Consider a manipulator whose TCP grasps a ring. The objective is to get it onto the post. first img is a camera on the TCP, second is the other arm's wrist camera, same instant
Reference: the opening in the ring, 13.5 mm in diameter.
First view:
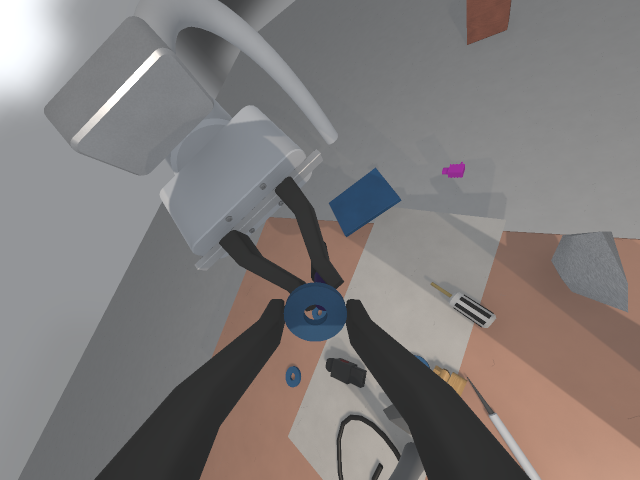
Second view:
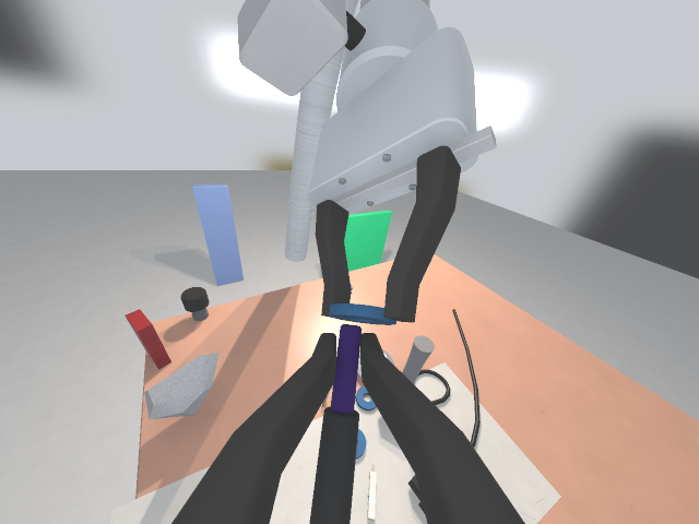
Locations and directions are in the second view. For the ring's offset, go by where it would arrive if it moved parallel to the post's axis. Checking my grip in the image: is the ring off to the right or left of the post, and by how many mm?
Right, 6 mm

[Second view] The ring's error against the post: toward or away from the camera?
Toward

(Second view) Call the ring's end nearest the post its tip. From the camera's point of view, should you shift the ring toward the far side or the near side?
The far side
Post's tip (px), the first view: (324, 303)
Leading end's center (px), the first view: (315, 309)
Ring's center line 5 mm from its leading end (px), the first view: (315, 314)
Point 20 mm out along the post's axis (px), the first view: (326, 324)
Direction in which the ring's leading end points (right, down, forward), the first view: [-0.01, -0.28, 0.96]
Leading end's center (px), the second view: (362, 320)
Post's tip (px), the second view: (351, 325)
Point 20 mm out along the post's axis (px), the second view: (355, 289)
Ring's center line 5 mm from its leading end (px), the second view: (363, 310)
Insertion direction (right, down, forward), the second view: [-0.11, 0.95, -0.30]
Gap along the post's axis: 3 mm
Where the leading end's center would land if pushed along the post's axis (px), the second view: (361, 326)
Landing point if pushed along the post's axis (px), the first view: (315, 306)

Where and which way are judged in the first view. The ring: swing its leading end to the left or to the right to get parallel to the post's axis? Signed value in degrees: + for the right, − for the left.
-1

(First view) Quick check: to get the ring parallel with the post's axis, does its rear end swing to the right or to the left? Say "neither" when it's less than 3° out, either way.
neither
